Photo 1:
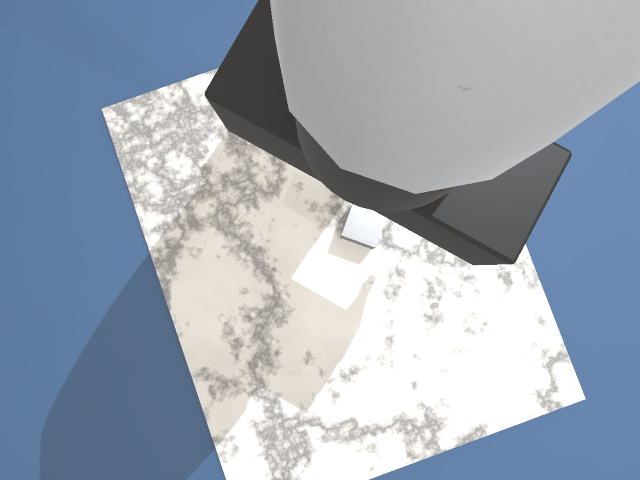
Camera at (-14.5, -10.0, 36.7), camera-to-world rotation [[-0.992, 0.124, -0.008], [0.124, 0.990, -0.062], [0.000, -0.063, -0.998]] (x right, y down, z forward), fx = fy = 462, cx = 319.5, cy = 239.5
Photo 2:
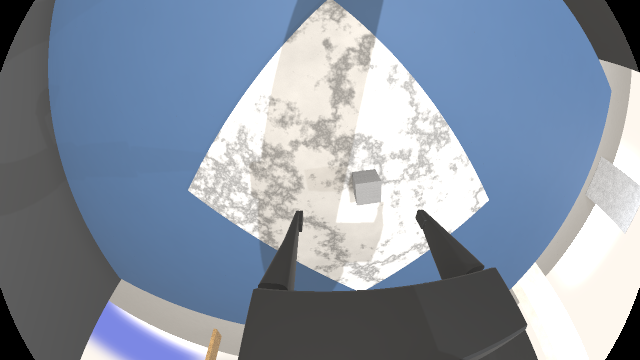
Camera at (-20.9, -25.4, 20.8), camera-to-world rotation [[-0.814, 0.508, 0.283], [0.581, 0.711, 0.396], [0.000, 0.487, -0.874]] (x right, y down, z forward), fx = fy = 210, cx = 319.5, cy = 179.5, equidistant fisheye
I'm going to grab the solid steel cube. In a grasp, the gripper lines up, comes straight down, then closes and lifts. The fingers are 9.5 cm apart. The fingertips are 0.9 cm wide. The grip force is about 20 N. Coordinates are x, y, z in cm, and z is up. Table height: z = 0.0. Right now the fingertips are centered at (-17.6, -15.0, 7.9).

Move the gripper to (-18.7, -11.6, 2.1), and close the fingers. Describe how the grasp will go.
It's held firmly, and lifts cleanly.

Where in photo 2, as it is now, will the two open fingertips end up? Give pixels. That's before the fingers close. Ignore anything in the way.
(333, 196) and (414, 196)

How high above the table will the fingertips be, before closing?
2.1 cm
